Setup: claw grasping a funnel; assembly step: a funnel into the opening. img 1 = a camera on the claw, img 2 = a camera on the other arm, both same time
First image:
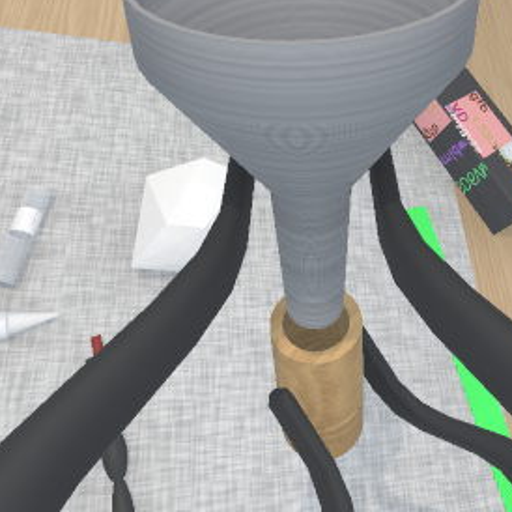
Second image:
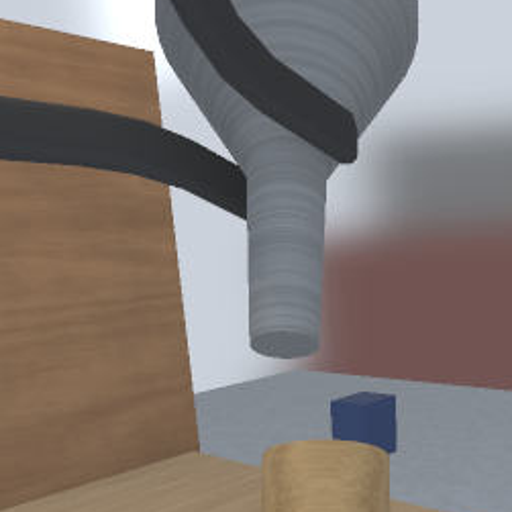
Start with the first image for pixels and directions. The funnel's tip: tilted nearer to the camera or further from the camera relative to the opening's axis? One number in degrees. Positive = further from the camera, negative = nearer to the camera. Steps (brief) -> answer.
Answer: Tip at [315, 303]
50 mm back along its center line: [306, 86]
If it were straight, that would be at [300, 81]
The difference has a component of 5.4 px nearer to the camera
At about 3.31 px/mm, that's 5.4 / 3.31 = 1.6 mm
Its back end leans asin(1.6 / 50) = 2° that way, so its tip points further from the camera
=> 2

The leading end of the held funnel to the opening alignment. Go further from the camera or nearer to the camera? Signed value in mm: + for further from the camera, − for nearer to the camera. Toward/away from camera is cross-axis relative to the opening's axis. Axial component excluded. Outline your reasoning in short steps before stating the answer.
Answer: The first image: tip at [315, 303], opening at [316, 321]
The second image: tip at [284, 345], opening at [325, 458]
Let g be the gap along the axis, d the offset away from the first image's camera, and s the offset to the right in the first image
s ≈ 0.0 mm
In the first image it looks 3.1 mm out along the axis: 0.62 g + 0.78 d = 3.1
In the second image it looks 18.0 mm out along the axis: 0.96 g - 0.19 d + 0.19 s = 18.0
Solving: g = 16.9 mm, d = -9.4 mm
=> 9.4
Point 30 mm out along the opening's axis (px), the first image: [309, 219]
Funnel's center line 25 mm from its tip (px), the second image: [286, 208]
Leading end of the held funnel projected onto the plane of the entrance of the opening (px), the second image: [281, 446]
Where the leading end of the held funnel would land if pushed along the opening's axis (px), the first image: [318, 359]

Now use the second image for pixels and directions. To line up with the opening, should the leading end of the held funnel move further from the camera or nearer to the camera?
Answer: Further

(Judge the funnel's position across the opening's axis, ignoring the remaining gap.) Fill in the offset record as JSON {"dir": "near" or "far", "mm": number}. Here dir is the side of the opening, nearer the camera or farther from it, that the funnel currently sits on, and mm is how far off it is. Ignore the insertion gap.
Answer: {"dir": "near", "mm": 6.3}
